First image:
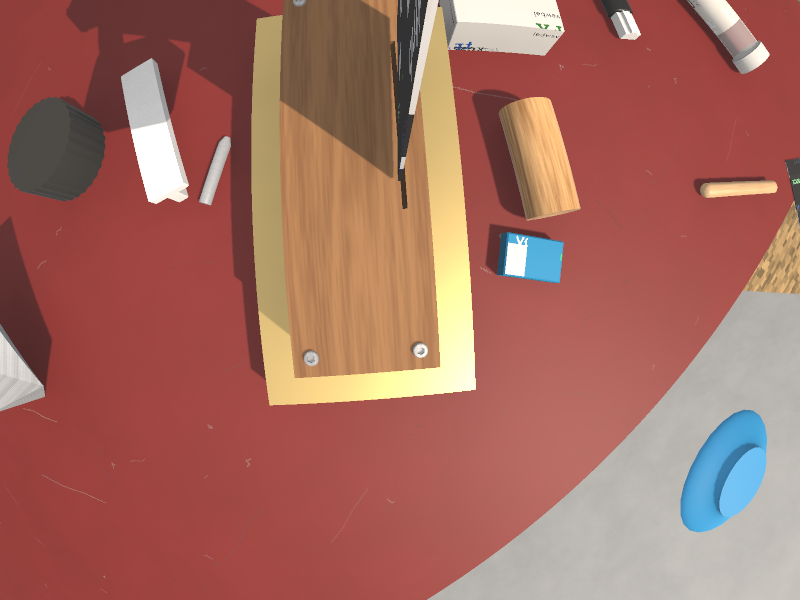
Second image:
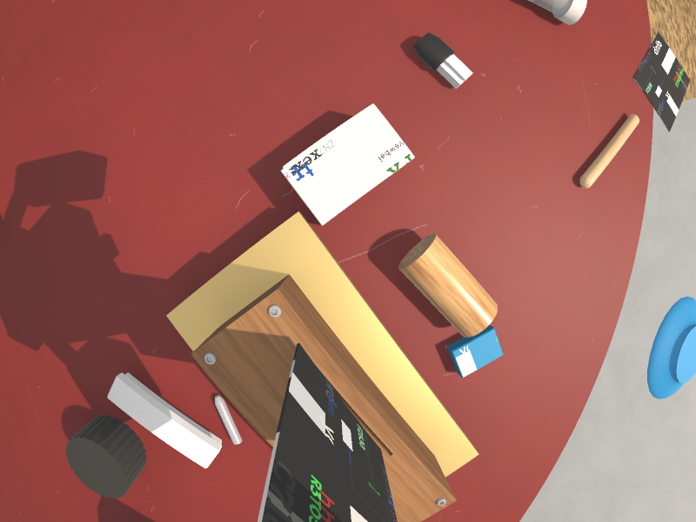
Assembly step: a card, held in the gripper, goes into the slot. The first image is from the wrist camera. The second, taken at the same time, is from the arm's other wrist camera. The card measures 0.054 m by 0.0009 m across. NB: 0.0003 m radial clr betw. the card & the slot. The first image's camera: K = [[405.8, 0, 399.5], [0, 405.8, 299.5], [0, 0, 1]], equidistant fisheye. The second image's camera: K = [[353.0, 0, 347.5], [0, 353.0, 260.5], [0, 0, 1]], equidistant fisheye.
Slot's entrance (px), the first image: [398, 117]
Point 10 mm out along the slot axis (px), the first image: [401, 103]
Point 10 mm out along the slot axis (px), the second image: [354, 424]
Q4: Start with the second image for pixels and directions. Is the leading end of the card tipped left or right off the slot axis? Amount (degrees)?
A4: 1.1 degrees right
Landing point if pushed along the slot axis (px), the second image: [341, 397]
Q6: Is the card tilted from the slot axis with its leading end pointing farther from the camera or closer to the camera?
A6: Closer
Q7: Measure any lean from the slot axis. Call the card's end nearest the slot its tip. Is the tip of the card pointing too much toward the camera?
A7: Yes
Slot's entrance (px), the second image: [351, 410]
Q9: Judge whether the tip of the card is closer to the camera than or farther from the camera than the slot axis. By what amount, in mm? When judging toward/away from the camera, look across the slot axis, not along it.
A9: 6.3 mm closer
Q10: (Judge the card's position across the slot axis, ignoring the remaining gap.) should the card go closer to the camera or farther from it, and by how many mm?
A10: farther from the camera, 6.3 mm
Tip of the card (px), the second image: [342, 402]
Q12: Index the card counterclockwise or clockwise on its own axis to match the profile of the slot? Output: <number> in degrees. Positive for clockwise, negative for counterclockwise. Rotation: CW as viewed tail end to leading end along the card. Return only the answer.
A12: -3.6
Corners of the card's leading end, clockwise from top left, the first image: [397, 20], [400, 20], [401, 176], [397, 176]
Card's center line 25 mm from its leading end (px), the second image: [345, 444]
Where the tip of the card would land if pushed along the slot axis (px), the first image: [398, 96]
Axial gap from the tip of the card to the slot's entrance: 3.6 mm
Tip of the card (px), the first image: [398, 91]
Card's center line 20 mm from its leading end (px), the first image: [401, 58]
